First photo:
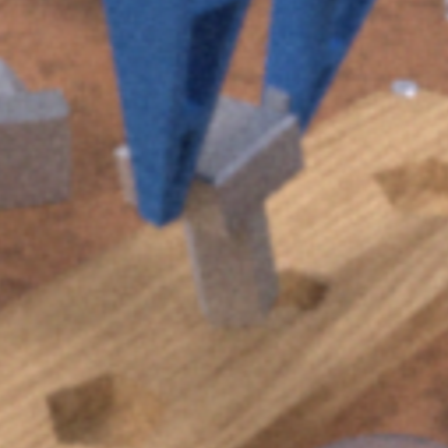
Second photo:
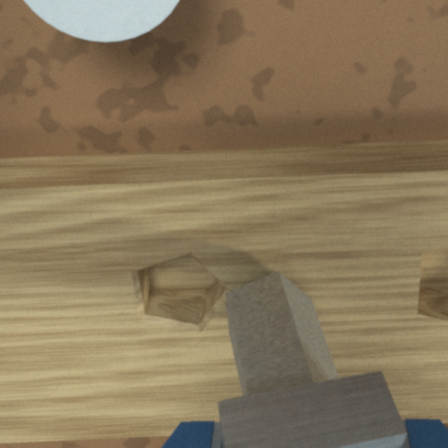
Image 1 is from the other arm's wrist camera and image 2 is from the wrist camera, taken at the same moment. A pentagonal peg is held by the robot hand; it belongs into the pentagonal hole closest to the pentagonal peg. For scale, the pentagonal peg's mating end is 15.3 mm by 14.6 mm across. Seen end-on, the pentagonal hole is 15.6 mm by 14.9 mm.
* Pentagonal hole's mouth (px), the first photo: x=288, y=286
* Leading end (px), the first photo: x=238, y=305
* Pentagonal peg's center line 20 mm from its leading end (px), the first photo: x=222, y=217
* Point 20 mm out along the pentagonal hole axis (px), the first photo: x=293, y=195
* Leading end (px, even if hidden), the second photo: x=264, y=304
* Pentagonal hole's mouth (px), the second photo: x=179, y=295
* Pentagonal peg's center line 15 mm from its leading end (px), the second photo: x=283, y=372
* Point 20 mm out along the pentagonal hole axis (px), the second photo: x=168, y=380
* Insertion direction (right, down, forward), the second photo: [-0.03, -0.52, 0.86]
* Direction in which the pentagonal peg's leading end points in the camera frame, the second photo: [-0.21, -0.57, 0.79]
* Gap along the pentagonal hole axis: 3 mm
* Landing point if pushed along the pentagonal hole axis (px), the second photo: x=264, y=293
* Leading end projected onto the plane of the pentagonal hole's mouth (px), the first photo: x=238, y=318

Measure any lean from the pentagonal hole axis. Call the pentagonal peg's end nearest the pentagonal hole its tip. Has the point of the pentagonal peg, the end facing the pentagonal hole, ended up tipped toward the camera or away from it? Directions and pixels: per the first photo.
Away from it

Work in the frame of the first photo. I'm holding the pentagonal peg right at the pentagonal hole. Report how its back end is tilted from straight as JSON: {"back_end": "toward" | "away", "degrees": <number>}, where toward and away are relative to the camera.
{"back_end": "toward", "degrees": 6}

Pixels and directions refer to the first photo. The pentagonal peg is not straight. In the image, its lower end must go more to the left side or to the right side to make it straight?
left

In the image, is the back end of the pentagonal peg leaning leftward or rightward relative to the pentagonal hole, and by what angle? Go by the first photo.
Leftward, 10°

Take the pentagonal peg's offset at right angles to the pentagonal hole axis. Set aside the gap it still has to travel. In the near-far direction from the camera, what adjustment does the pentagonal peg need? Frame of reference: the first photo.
Move it farther from the camera.

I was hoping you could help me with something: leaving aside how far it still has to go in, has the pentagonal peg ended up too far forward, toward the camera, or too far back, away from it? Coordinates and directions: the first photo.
forward
